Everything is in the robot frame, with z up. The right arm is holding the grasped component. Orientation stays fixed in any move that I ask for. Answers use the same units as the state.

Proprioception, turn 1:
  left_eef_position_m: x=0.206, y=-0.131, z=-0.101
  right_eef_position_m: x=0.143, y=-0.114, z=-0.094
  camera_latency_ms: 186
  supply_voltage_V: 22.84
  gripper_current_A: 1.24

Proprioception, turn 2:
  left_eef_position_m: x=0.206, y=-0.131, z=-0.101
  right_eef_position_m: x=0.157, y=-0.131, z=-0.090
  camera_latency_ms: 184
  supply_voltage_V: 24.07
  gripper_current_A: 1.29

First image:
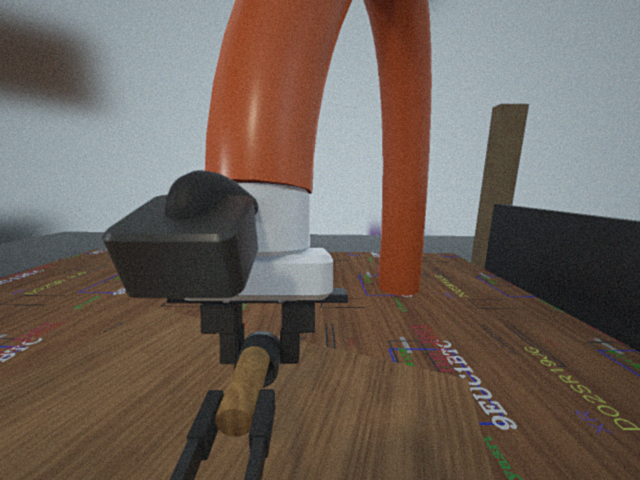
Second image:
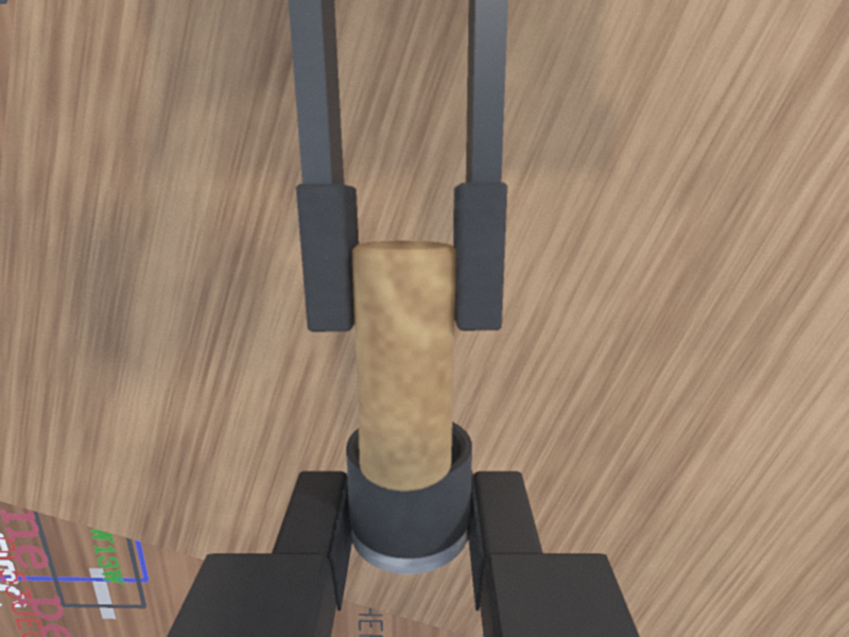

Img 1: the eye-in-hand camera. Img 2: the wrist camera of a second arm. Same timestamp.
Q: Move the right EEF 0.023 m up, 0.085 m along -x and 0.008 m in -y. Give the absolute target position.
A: x=0.072, y=-0.139, z=-0.067
